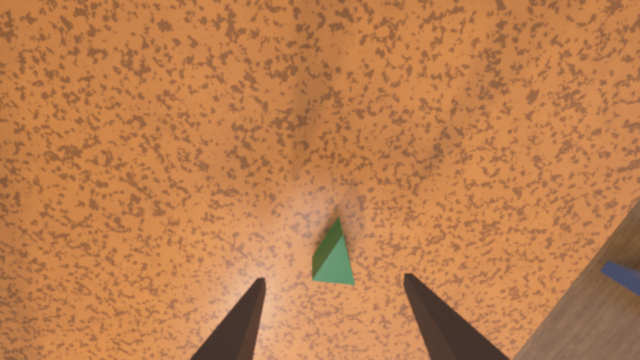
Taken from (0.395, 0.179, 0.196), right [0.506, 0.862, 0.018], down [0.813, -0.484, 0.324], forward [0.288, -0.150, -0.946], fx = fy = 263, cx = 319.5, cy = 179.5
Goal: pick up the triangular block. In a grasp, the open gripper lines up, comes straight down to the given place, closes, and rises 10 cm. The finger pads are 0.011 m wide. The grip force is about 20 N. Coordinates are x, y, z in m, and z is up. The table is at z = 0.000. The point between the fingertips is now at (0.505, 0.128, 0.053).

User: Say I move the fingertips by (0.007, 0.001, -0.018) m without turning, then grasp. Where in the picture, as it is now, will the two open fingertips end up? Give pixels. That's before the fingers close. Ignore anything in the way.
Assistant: (276, 272) and (401, 269)

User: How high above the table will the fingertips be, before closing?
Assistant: 0.035 m

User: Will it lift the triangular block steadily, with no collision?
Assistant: No

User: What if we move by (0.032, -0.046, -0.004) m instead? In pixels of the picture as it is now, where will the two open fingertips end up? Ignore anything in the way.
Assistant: (239, 335) and (363, 331)

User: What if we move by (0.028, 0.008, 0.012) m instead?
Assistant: (297, 321) and (438, 316)

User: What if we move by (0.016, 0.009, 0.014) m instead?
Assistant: (288, 310) and (434, 305)

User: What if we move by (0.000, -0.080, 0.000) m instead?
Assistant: (171, 331) and (301, 327)

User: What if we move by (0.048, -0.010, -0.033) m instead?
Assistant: (294, 301) and (403, 297)

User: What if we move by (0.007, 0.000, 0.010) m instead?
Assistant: (269, 301) and (412, 297)
